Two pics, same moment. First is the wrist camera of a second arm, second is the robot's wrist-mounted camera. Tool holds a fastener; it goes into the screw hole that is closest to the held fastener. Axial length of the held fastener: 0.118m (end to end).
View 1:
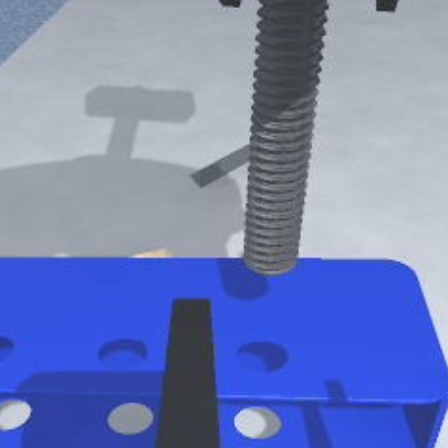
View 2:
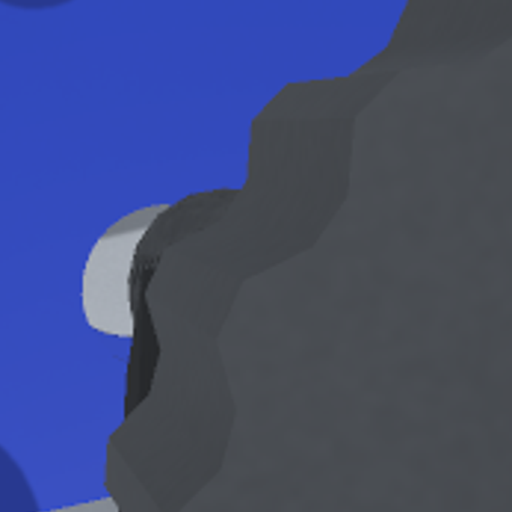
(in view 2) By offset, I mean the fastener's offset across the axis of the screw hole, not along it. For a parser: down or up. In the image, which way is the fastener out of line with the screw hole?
up

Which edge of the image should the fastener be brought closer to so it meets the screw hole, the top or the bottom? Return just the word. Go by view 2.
bottom
